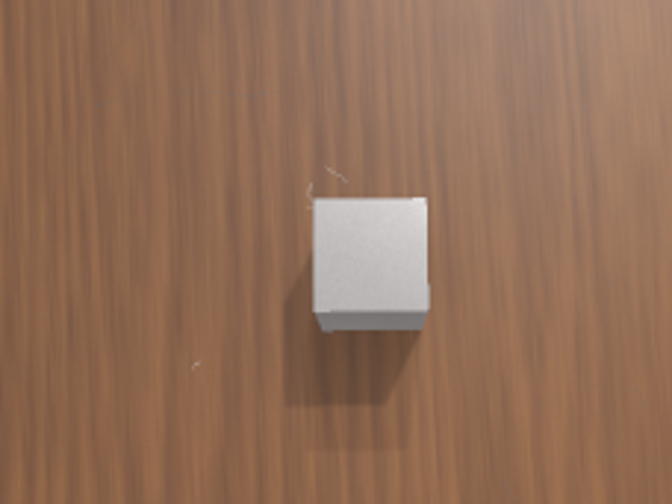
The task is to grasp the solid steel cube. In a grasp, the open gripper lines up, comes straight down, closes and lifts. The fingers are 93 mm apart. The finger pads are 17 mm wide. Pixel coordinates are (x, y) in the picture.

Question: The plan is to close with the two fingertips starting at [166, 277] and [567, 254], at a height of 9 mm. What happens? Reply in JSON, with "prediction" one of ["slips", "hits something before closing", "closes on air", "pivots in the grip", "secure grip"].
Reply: {"prediction": "secure grip"}
